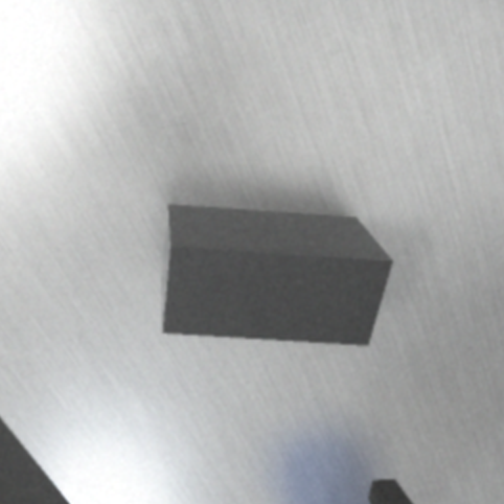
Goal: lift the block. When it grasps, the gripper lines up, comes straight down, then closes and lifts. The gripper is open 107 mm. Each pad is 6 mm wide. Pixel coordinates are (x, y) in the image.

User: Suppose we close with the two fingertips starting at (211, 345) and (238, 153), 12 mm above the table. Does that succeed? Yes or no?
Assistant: Yes
